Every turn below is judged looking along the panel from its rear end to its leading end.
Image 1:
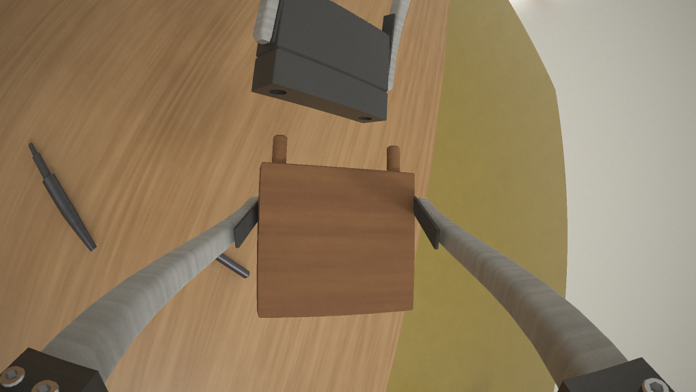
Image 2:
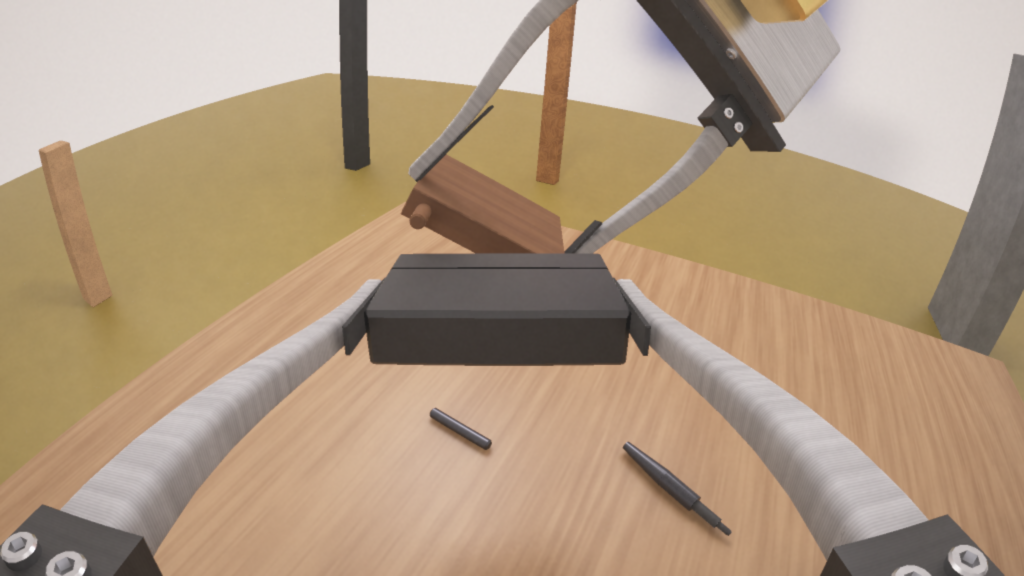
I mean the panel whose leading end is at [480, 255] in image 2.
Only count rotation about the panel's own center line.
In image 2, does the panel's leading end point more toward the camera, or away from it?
toward
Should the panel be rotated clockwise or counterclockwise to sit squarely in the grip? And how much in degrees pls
counterclockwise, 17°
